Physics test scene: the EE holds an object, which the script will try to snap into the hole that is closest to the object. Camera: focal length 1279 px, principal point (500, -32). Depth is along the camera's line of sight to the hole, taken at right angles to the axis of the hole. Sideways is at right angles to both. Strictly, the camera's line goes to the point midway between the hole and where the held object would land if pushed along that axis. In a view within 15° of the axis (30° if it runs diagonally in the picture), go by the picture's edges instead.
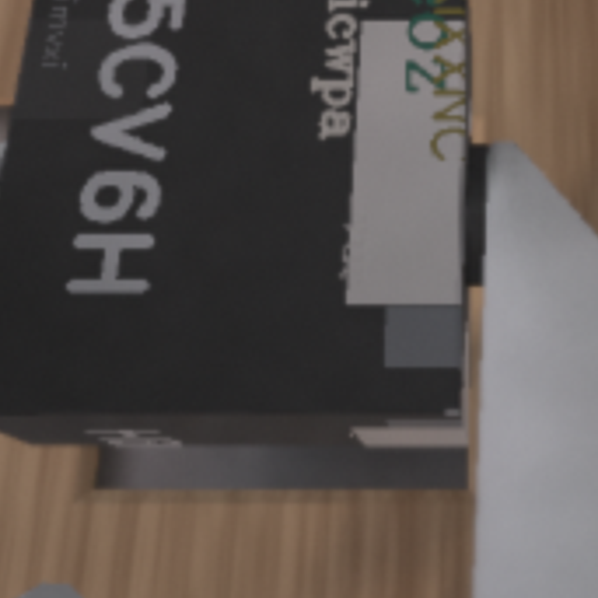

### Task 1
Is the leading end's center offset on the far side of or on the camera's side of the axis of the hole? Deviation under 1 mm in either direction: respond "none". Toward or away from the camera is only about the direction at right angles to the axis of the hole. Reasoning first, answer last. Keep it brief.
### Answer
Leading end at (269, 233), hole at (292, 297)
Gap along the axis ≈ 40.0 mm
Pushed straight in, it lands at (314, 309)
Its miss has a component of 21.8 px towards the camera
Scale that way ≈ 6.74 px/mm
Offset = 21.8 / 6.74 = 3.2 mm
=> camera's side
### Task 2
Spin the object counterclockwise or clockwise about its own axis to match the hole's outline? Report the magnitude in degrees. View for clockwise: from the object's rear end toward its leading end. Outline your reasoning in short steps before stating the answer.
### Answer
Across its leading end, its midline runs from (72, 233) to (466, 232)
Matched to the hole, that would run from (72, 233) to (466, 232)
So it's rolled about 0°
=> 0°
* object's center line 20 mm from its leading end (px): (236, 179)
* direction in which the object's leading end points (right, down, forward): [0.01, 0.46, 0.89]
